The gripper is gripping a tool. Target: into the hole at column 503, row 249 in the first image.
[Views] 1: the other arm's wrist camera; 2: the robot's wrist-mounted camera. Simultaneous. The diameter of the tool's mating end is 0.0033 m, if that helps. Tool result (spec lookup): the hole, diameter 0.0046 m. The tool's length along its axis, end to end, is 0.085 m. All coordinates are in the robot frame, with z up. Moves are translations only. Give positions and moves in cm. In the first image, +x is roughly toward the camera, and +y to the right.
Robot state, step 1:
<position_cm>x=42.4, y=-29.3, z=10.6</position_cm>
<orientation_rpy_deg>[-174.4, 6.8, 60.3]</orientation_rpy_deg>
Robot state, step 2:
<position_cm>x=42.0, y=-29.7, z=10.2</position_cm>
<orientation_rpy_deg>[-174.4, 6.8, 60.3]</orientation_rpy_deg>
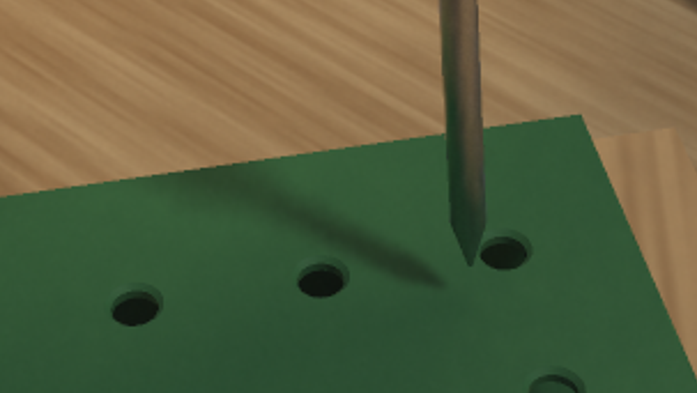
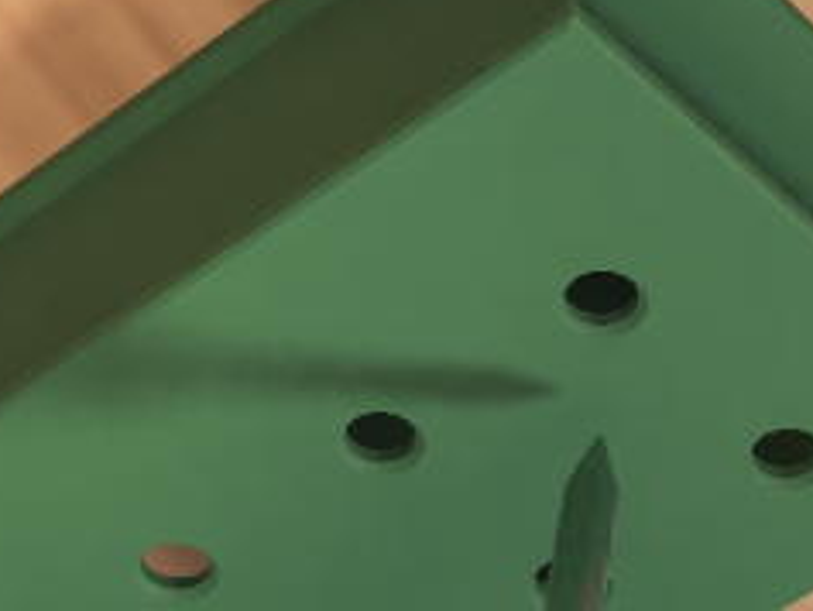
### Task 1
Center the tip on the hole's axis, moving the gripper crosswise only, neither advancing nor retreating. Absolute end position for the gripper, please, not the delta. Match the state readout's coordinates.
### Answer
x=41.4, y=-29.3, z=10.2
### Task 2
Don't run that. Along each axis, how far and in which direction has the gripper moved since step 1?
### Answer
x=-0.4, y=-0.4, z=-0.4
